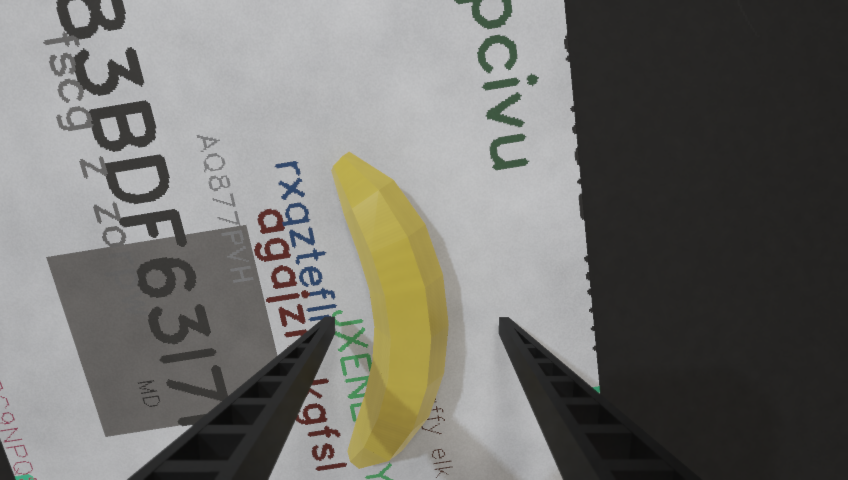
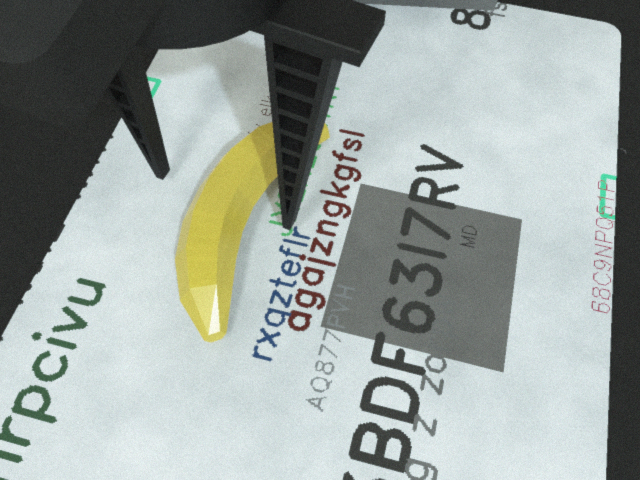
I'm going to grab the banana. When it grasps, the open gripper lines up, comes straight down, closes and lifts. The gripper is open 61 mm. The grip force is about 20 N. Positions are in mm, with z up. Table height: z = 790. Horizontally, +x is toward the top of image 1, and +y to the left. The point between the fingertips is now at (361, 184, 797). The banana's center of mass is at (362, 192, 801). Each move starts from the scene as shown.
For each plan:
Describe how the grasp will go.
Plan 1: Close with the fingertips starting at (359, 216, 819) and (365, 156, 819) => The fingers miss it, and close on air.
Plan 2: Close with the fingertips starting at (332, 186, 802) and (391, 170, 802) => A finger hits the banana on the way in.
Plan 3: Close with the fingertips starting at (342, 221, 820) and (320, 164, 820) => The fingers miss it, and close on air.
